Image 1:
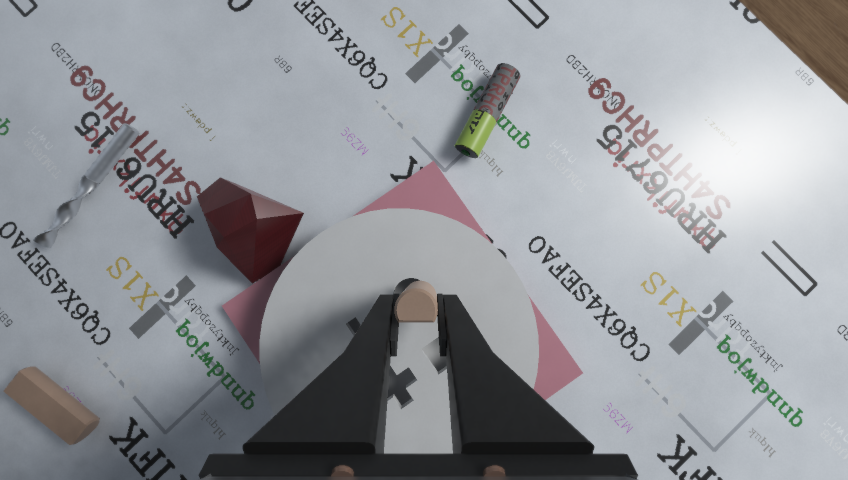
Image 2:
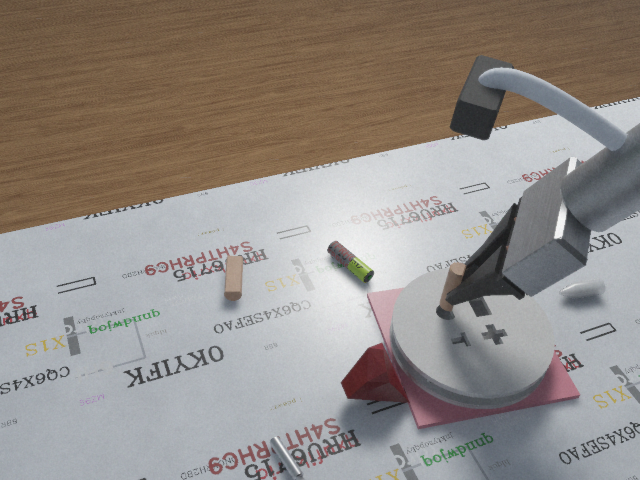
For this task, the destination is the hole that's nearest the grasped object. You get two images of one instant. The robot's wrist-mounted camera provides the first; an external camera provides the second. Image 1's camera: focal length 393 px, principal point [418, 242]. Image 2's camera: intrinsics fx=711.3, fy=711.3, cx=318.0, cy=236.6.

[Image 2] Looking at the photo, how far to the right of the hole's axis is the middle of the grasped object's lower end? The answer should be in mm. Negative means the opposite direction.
0.1

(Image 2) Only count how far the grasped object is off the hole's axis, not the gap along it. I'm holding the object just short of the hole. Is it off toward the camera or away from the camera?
It's off away from the camera.

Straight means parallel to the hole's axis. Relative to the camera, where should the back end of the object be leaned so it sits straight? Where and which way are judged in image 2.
Away from the camera

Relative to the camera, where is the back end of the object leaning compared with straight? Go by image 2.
Toward the camera

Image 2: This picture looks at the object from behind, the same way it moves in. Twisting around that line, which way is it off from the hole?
Clockwise.

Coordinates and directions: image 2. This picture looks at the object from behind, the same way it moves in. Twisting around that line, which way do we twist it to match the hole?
Counterclockwise.
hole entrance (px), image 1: [411, 296]
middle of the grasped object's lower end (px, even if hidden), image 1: [420, 296]
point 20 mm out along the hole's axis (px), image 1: [410, 300]
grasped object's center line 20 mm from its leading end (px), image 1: [418, 301]
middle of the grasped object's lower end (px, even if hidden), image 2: [448, 304]
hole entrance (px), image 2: [446, 311]
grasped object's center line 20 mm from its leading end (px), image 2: [453, 289]
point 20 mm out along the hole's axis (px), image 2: [450, 296]
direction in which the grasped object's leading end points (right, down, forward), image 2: [-0.06, 0.69, 0.72]
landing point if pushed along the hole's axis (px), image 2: [447, 308]
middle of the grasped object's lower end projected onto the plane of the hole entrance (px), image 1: [420, 296]
